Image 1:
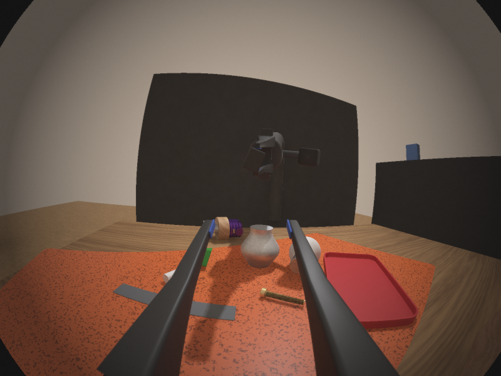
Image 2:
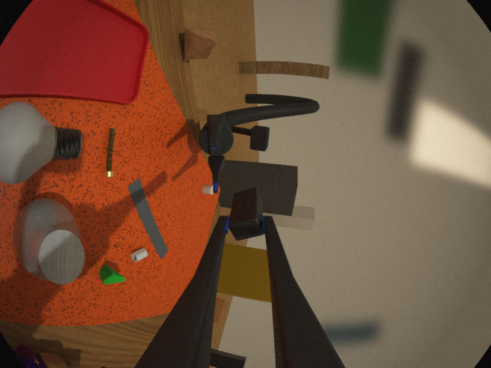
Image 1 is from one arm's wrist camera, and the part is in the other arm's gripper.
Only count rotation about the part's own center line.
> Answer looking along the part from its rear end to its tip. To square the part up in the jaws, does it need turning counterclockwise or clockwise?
Clockwise
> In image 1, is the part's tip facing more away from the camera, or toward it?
Toward
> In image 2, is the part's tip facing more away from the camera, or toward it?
Away
